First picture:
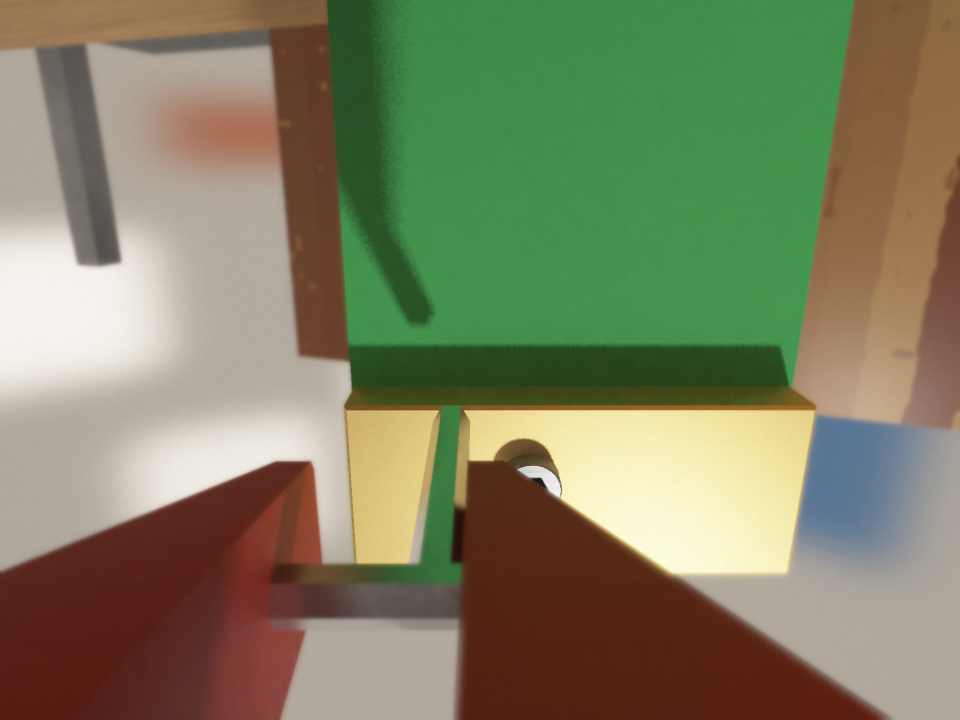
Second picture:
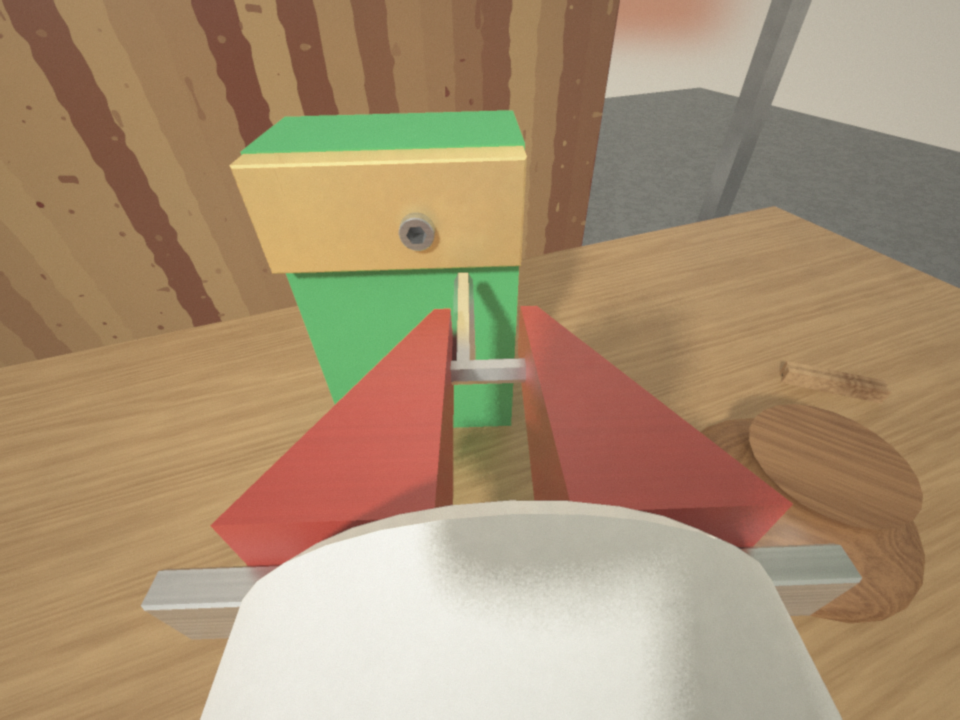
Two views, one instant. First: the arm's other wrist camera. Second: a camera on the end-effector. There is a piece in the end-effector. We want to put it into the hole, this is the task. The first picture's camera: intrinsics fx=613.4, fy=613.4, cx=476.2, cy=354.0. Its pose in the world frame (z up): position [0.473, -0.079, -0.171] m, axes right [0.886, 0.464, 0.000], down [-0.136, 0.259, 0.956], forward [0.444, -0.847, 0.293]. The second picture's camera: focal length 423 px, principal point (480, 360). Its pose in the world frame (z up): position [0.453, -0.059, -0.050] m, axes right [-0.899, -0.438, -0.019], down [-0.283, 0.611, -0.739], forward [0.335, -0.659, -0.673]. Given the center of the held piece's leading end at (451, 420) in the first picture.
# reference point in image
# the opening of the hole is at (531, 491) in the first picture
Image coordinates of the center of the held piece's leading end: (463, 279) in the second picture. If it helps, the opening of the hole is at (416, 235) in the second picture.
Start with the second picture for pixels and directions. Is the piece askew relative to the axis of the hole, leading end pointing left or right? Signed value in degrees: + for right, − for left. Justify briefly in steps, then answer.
Leading end at (463, 279)
30 mm back along its center line: (463, 333)
If it were straight, that would be at (463, 333)
The difference has a component of 0.0 px right
At about 3.4 px/mm, that's 0.0 / 3.4 = 0.0 mm
Its back end leans asin(0.0 / 30) = 0° that way
So: 0
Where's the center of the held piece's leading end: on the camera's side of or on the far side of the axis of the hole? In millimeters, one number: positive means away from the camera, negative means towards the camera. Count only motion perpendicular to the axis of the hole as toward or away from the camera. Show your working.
The second picture: leading end at (463, 279), hole at (416, 235)
The first picture: leading end at (451, 420), hole at (531, 491)
Let g be the gap along the axis, d the offset away from the second picture's camera, and s the offset to the right in the second picture
s ≈ 16.9 mm
In the second picture it looks 10.9 mm out along the axis: 0.45 g + 0.89 d - 0.12 s = 10.9
In the first picture it looks -14.3 mm out along the axis: 0.5 g - 0.82 d - 0.28 s = -14.3
Solving: g = 2.6 mm, d = 13.2 mm
So: 13.2
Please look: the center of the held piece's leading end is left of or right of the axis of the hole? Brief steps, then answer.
Leading end at (463, 279), hole at (416, 235)
Gap along the axis ≈ 2.5 mm
Pushed straight in, it lands at (463, 275)
Its miss has a component of 50.2 px right
Scale that way ≈ 2.98 px/mm
Offset = 50.2 / 2.98 = 16.8 mm
So: right
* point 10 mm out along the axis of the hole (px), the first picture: (536, 521)
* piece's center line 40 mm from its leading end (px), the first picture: (437, 558)
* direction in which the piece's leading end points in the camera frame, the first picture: [0.00, -0.29, 0.96]
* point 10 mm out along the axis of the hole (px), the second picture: (413, 250)
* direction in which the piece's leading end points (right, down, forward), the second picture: [-0.03, -0.67, 0.74]
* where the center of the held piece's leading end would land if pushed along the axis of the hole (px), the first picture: (452, 414)
